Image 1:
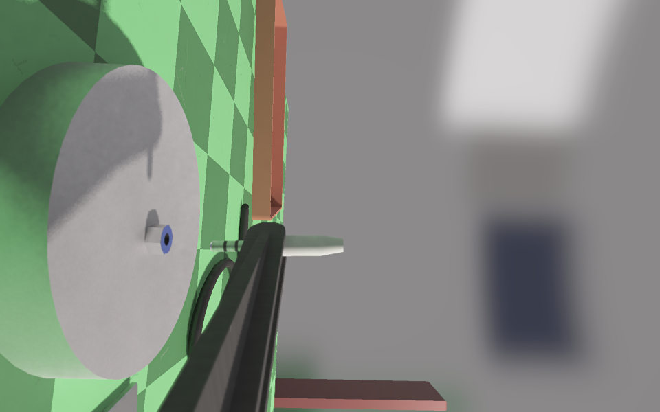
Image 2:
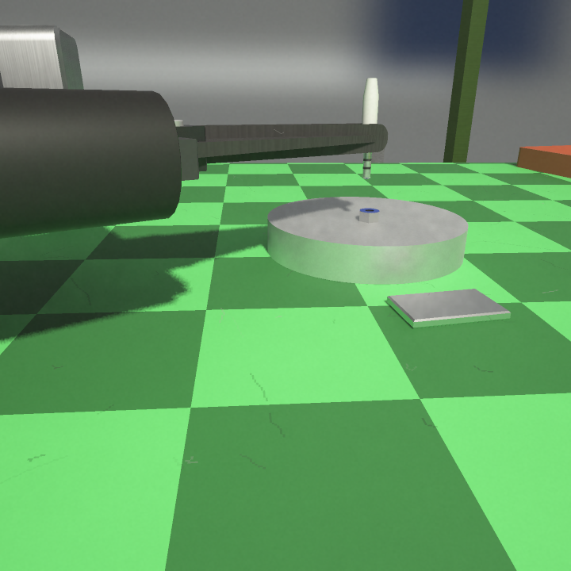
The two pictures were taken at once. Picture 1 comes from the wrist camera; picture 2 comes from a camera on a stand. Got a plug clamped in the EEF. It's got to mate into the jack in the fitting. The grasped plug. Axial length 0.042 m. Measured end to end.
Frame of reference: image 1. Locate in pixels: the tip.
[211, 246]
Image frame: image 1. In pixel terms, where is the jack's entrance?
[166, 239]
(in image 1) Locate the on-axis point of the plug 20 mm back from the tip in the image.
[274, 245]
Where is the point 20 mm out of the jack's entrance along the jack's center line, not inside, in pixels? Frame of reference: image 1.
[229, 241]
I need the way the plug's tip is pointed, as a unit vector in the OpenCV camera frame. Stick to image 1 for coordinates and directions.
[-1.00, 0.01, -0.04]
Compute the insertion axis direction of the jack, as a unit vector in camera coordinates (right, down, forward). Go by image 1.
[-1.00, -0.04, -0.03]
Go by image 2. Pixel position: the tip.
[366, 178]
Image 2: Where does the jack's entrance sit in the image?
[369, 210]
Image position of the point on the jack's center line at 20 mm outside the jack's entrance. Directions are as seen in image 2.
[372, 166]
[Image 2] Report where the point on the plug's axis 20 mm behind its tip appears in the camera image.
[368, 131]
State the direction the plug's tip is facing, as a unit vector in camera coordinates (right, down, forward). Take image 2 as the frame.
[0.00, 0.94, 0.33]
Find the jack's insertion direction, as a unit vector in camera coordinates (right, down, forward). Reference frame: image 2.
[-0.01, 0.93, 0.37]
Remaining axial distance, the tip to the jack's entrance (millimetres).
15.2 mm
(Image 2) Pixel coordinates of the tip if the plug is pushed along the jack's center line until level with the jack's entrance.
[364, 211]
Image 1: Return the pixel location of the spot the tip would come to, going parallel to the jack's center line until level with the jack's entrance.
[162, 244]
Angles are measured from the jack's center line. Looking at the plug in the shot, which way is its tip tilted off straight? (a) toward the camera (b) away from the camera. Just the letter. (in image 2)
a
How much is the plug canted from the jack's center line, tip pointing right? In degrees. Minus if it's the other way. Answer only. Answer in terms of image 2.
1
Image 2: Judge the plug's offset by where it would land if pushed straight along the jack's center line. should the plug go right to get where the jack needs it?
yes
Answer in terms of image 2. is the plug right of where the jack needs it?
no
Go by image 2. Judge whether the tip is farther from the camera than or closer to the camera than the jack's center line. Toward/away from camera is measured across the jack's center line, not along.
Closer
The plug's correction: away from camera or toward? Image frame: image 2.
Away from the camera.
